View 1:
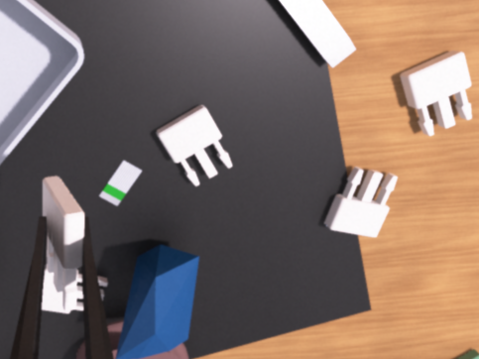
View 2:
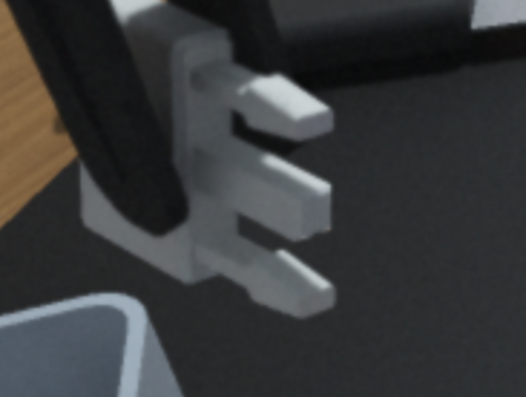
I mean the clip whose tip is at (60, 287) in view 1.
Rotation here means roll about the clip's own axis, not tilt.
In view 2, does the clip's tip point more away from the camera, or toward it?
toward

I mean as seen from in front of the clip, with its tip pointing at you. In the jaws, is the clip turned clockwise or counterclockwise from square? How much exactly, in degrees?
clockwise, 18 degrees

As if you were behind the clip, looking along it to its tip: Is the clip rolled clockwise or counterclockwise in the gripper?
counterclockwise

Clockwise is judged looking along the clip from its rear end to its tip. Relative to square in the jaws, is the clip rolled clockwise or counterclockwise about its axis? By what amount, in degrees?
counterclockwise, 18 degrees
